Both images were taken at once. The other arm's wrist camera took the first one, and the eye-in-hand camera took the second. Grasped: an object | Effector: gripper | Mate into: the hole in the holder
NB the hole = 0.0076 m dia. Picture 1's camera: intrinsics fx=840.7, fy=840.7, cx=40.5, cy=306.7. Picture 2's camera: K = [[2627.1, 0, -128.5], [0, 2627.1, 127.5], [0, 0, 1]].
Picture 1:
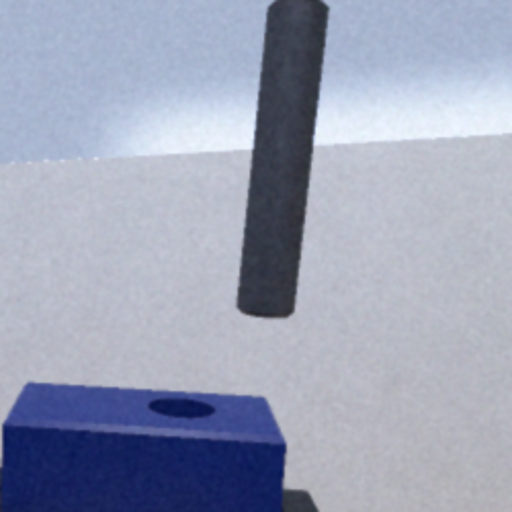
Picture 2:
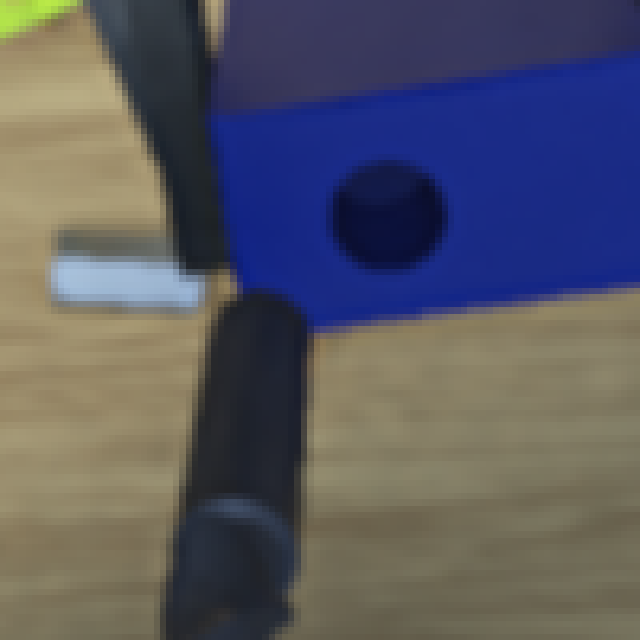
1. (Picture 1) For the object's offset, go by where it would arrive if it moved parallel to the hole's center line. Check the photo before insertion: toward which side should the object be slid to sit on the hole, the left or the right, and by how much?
The left, 8.5 mm
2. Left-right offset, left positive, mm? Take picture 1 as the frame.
-8.5 mm
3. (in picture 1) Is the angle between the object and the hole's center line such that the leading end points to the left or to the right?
Left
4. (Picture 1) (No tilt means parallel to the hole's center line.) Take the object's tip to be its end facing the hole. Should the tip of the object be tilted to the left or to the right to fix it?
The tip should be tilted to the right.
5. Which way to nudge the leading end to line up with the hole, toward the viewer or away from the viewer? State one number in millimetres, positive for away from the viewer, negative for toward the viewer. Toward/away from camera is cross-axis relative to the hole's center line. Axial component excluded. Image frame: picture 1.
-4.5
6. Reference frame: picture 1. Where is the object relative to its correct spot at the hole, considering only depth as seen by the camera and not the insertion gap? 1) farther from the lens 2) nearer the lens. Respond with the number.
1
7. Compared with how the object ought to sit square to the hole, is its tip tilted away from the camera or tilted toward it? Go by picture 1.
Toward it
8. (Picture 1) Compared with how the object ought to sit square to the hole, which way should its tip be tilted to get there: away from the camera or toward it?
Away from the camera
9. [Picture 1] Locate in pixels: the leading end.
[264, 314]
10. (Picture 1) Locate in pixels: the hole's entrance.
[181, 407]
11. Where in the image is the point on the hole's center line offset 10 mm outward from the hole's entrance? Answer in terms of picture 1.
[186, 321]
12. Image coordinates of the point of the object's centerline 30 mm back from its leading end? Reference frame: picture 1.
[294, 44]
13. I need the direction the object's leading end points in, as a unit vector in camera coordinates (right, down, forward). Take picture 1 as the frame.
[-0.07, 0.99, 0.15]
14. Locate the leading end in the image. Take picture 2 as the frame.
[260, 335]
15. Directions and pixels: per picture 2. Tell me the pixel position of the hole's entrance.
[387, 217]
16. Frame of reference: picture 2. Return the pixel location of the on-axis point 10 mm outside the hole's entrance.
[394, 256]
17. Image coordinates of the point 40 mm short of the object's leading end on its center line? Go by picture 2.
[228, 612]
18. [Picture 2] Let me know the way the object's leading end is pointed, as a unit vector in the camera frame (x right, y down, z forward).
[0.18, -0.26, 0.95]
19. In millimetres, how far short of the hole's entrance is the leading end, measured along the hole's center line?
10.5 mm
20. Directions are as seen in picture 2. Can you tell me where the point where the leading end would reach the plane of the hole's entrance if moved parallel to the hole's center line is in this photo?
[261, 289]
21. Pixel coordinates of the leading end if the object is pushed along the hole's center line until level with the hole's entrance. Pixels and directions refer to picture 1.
[257, 403]
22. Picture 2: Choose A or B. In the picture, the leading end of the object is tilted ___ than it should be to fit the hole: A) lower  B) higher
B
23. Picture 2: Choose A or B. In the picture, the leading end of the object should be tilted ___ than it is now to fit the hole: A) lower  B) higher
A
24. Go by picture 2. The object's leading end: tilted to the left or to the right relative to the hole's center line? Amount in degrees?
Right, 2°
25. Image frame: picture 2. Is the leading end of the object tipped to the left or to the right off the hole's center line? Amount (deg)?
Right, 2°
